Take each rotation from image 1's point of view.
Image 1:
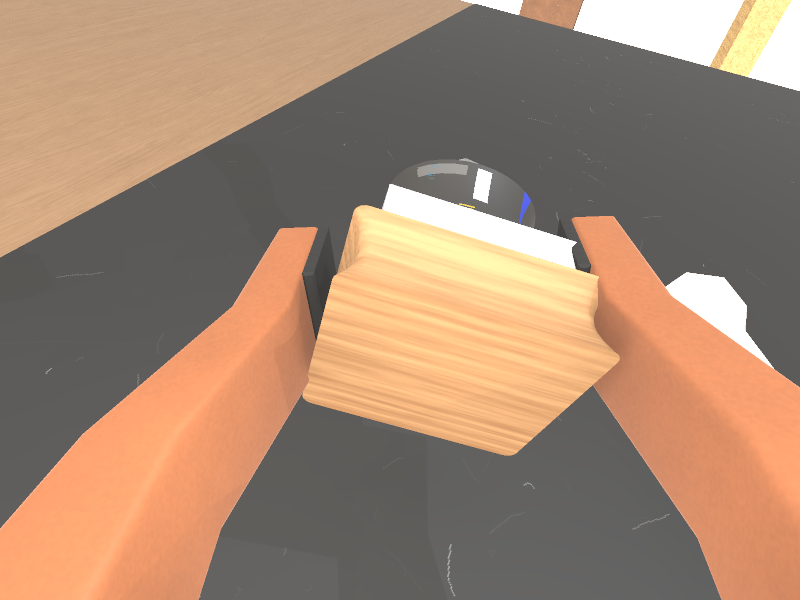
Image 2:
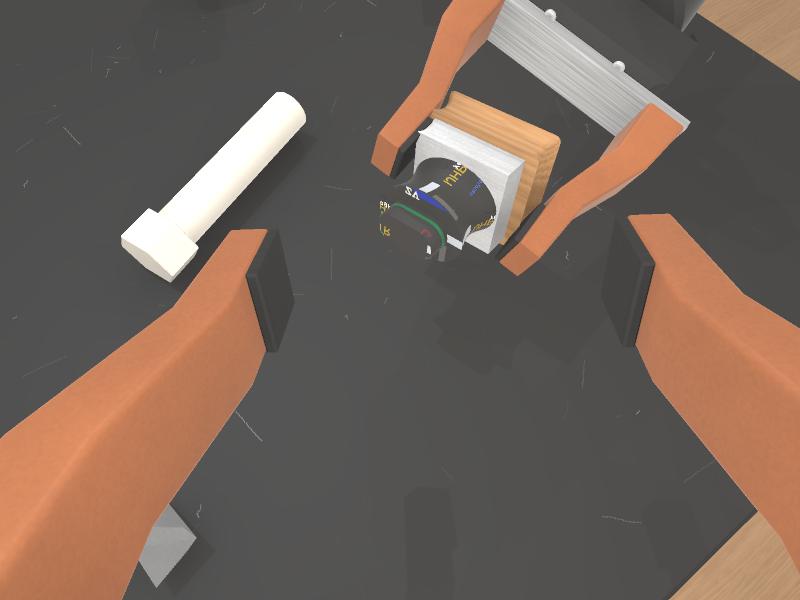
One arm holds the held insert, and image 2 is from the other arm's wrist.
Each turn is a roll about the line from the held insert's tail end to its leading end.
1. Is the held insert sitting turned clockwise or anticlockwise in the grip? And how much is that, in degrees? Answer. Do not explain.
19.5 degrees clockwise
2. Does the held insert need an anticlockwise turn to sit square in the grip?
Yes
